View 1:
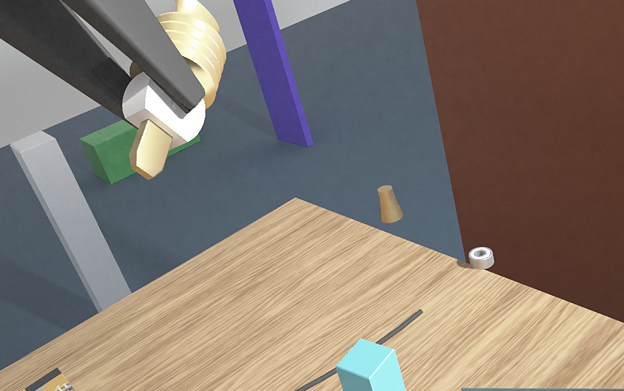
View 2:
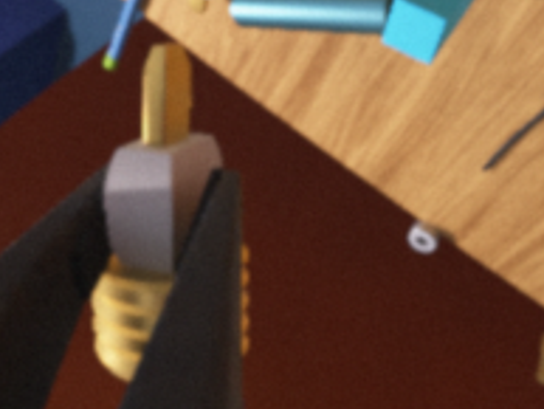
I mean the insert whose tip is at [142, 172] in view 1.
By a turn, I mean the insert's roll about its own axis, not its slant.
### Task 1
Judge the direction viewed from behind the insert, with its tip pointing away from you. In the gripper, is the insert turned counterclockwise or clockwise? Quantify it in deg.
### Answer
10° counterclockwise
